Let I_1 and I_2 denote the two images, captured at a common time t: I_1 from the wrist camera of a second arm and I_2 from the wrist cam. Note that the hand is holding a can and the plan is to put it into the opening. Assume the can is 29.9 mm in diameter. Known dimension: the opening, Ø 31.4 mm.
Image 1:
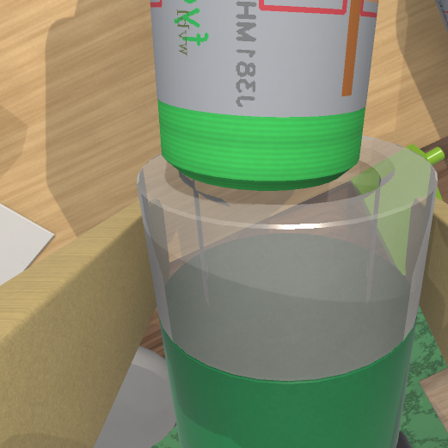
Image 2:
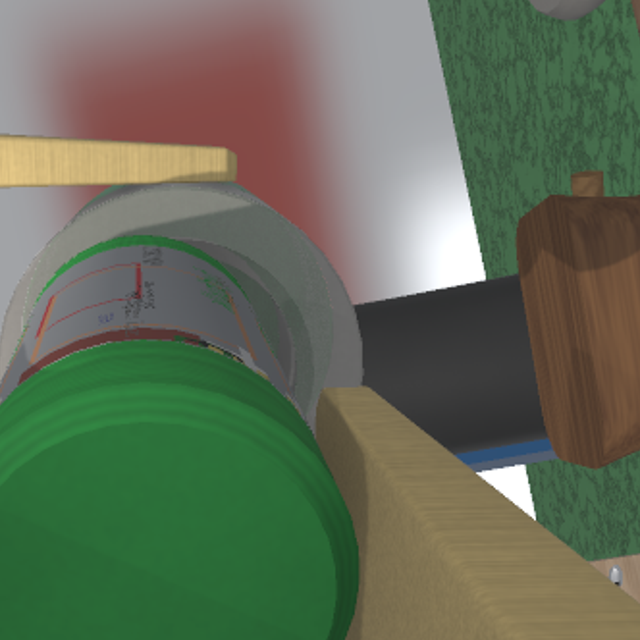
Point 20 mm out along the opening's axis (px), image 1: [285, 32]
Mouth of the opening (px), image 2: [179, 376]
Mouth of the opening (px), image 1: [286, 163]
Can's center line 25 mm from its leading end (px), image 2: [143, 412]

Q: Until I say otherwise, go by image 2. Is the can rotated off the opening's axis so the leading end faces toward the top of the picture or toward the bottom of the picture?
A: Up

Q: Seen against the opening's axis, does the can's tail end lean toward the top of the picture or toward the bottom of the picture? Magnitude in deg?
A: 3.1° down
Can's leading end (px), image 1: [261, 162]
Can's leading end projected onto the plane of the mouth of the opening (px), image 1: [261, 173]
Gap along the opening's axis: 1.7 mm
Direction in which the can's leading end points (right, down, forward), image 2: [-0.01, -0.38, 0.93]
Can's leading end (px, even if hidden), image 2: [142, 350]

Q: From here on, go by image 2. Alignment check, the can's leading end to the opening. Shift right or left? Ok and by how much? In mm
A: 4.8 mm right

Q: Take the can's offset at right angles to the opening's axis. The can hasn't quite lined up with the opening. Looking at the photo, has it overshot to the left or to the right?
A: It has overshot to the left.
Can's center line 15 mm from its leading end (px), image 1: [263, 59]

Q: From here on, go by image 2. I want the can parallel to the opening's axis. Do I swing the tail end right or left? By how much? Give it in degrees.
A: 1.5° left

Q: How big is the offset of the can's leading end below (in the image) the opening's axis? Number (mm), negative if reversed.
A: -3.9

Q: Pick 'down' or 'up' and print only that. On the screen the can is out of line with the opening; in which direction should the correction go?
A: down
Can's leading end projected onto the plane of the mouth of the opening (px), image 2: [142, 347]
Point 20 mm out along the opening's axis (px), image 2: [182, 418]

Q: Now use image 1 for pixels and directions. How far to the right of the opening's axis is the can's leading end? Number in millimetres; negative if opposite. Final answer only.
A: -4.1

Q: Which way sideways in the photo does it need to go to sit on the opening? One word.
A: right
